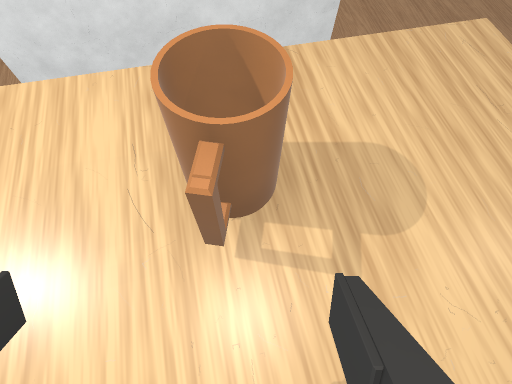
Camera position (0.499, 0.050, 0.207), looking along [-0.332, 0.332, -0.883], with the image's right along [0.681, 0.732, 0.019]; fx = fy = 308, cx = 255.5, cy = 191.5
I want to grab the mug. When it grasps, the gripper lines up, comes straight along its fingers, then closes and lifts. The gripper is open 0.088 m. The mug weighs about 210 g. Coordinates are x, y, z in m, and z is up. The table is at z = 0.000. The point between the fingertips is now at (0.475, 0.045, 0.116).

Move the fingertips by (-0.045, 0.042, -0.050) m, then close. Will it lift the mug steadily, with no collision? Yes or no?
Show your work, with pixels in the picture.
Open fingertips: (126, 189) and (295, 191)
Their height above the table: 0.066 m
Way in: clear.
The fingers overlap it by 0.026 m from their tips.
Width at the pads: 0.012 m
Once gripped, the pads press on it head-on.
Weight: about 210 g
Center of mass: (227, 149)
The pads can hold that.
Answer: Yes

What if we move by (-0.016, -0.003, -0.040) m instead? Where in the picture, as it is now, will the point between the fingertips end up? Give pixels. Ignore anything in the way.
(168, 287)

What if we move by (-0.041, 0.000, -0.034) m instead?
(136, 236)

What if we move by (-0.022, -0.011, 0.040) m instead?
(5, 209)

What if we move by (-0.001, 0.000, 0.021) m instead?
(152, 276)

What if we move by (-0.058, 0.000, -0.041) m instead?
(121, 217)

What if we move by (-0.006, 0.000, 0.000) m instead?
(164, 281)

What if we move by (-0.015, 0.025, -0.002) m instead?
(211, 209)
